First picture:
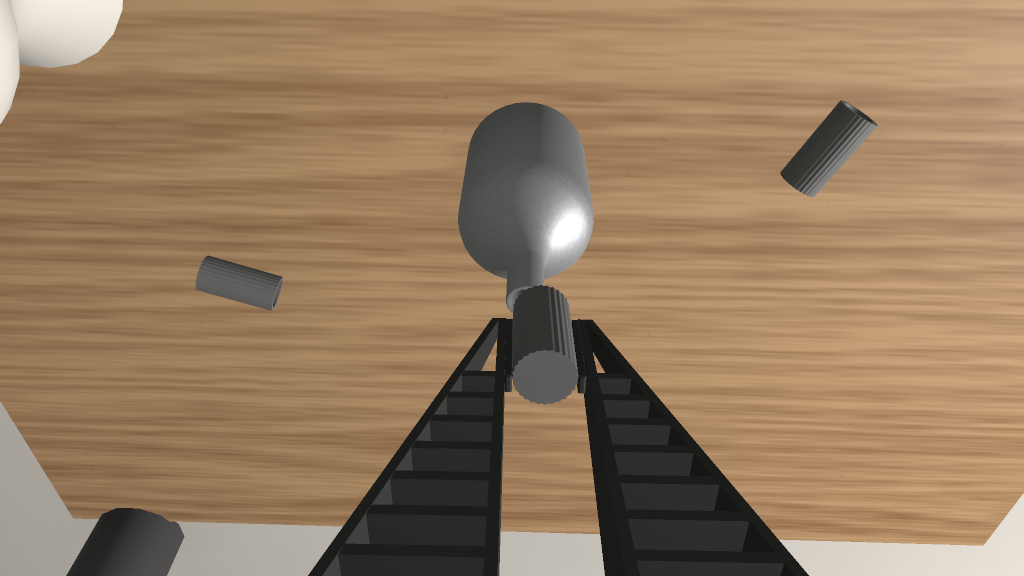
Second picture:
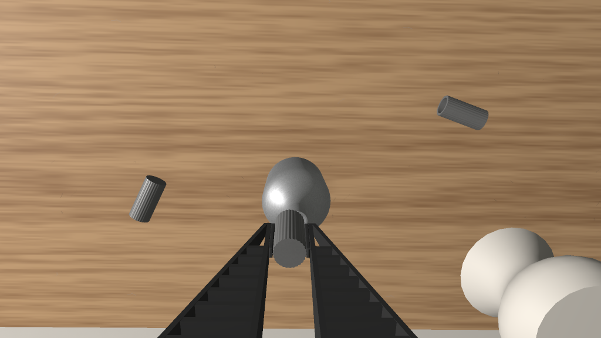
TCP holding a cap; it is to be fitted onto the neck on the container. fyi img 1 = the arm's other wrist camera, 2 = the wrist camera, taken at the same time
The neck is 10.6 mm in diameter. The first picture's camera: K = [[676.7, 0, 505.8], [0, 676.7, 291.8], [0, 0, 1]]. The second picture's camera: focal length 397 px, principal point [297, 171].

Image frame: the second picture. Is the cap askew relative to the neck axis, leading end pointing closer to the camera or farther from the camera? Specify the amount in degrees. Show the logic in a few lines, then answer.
If it were straight, the cap would be seen about 17° from end-on
It's seen about 26° from end-on
Its rear end leans 26 - 17 = 9° farther from the camera, so its leading end points closer to the camera
So: 9 degrees closer
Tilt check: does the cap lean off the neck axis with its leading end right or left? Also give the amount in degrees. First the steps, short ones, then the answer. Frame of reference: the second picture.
Leading end at [289, 222]
30 mm back along its center line: [289, 252]
If it were straight, that would be at [290, 242]
The difference has a component of 1.0 px left
At about 2.22 px/mm, that's 1.0 / 2.22 = 0.5 mm
Its rear end leans asin(0.5 / 30) = 1° that way, so its leading end points right
So: 1 degree right
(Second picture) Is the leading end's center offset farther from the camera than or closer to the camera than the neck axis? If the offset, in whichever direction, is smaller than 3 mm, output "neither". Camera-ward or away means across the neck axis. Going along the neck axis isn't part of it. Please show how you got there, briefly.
The second picture: leading end at [289, 222], neck at [297, 221]
The first picture: leading end at [541, 310], neck at [525, 302]
Let g be the gap along the axis, d the offset away from the second picture's camera, and s the offset to the right in the second picture
s ≈ -4.3 mm
In the second picture it looks 0.5 mm out along the axis: 0.3 g + 0.95 d + 0.03 s = 0.5
In the first picture it looks 2.1 mm out along the axis: 0.61 g - 0.79 d + 0.03 s = 2.1
Solving: g = 3.2 mm, d = -0.3 mm
So: neither
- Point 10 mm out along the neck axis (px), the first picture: [525, 325]
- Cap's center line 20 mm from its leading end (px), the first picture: [543, 351]
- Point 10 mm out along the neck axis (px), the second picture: [298, 226]
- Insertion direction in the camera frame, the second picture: [-0.02, -0.18, 0.98]
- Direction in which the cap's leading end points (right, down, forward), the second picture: [-0.01, -0.32, 0.95]
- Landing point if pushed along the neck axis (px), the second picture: [289, 220]
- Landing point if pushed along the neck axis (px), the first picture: [541, 302]
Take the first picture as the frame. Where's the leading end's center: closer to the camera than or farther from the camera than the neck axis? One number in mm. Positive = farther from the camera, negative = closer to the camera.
0.2
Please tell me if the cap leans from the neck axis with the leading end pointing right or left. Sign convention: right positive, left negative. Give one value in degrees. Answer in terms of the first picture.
-1
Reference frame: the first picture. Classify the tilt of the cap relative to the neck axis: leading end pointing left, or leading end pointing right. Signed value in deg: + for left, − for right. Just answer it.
1
